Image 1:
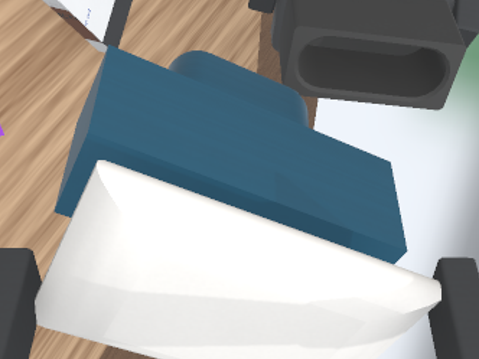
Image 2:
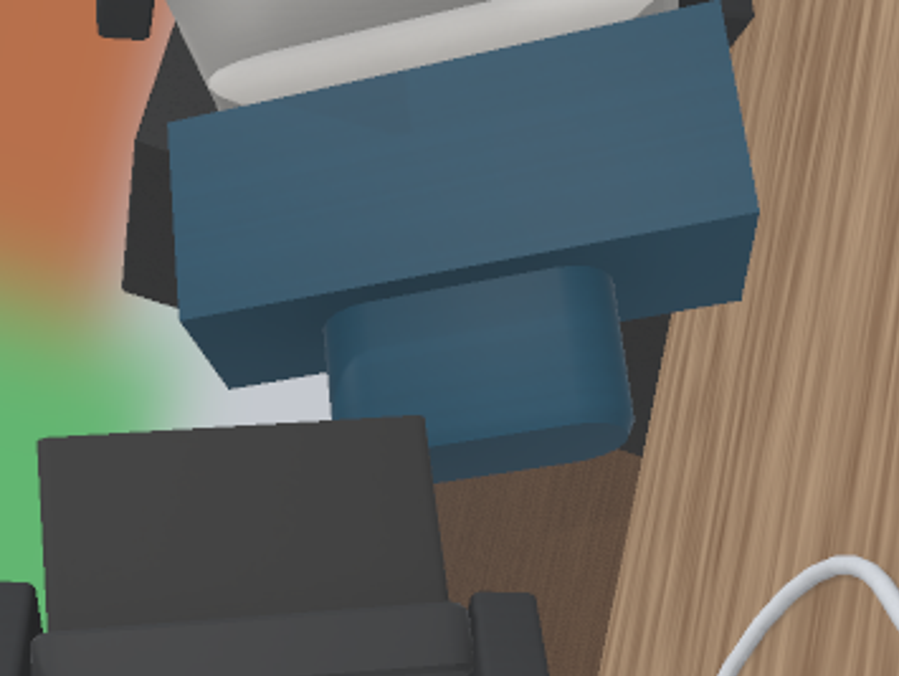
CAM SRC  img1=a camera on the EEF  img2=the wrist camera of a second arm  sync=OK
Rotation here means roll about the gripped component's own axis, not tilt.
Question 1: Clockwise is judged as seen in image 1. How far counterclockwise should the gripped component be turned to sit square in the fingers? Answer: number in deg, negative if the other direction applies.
25.1

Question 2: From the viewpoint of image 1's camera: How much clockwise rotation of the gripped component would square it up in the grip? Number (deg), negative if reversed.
-25.1

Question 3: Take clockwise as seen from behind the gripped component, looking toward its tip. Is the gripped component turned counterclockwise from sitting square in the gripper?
no

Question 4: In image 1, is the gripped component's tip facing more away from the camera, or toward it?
away

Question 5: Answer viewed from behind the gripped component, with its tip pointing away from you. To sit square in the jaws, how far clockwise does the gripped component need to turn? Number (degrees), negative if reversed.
-25.1

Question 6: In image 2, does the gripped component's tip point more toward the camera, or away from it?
toward
